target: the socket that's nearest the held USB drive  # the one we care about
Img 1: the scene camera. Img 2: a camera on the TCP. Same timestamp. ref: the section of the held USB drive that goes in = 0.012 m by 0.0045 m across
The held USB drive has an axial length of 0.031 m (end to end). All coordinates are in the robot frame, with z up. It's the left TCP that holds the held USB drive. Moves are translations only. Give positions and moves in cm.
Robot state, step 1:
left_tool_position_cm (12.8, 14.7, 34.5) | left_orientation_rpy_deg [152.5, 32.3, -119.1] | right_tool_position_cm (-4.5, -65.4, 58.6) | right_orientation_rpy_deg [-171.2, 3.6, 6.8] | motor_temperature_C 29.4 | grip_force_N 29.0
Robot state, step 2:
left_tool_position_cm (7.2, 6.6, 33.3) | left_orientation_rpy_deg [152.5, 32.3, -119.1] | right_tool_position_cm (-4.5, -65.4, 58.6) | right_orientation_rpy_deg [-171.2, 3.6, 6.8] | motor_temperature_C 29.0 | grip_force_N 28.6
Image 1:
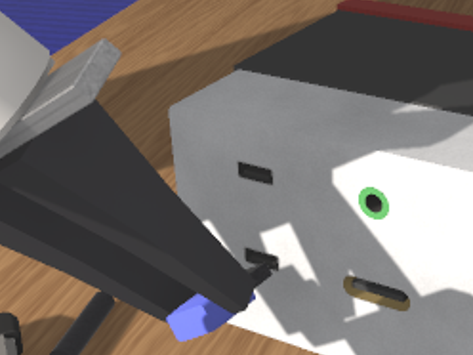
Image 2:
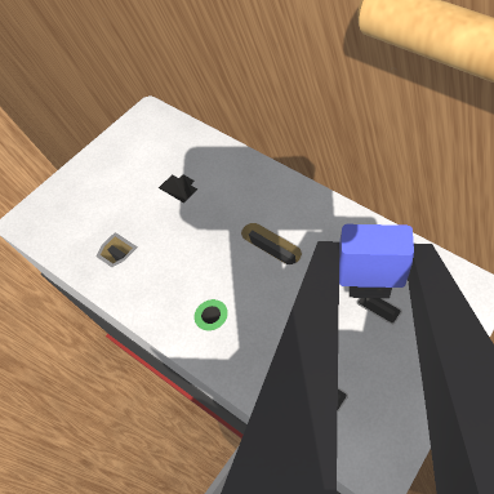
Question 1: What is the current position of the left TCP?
(7.2, 6.6, 33.3)
